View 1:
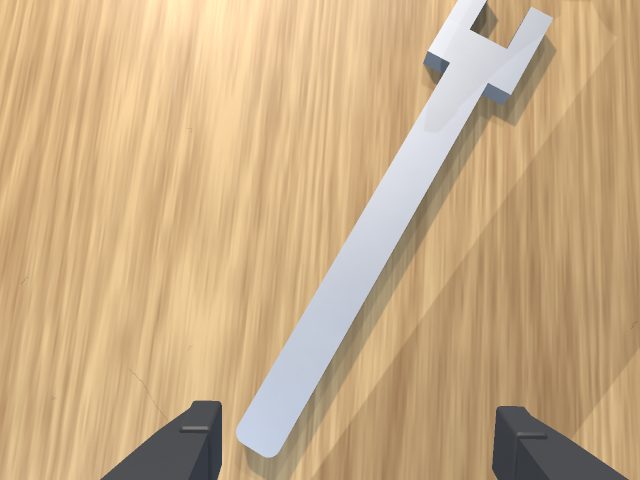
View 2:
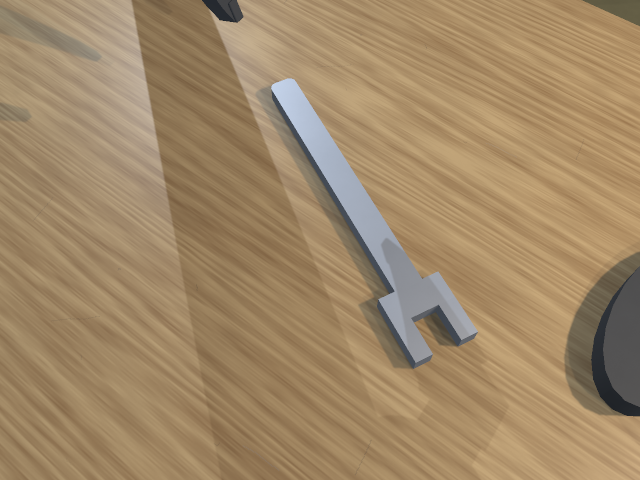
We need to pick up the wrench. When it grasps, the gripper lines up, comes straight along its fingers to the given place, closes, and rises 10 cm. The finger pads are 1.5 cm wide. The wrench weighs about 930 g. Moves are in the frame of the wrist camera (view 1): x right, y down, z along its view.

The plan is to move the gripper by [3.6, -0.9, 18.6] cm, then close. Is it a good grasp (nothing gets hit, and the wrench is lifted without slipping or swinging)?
No.

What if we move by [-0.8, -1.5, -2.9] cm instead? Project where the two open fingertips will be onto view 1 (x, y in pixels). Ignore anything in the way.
[159, 410] and [497, 416]

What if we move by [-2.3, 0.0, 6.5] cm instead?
[190, 373] and [378, 377]

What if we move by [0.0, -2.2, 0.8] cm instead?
[227, 343] and [484, 348]

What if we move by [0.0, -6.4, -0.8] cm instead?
[216, 181] and [504, 187]

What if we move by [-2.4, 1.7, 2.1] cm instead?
[152, 467] and [389, 471]

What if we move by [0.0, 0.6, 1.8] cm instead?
[233, 432] and [473, 437]
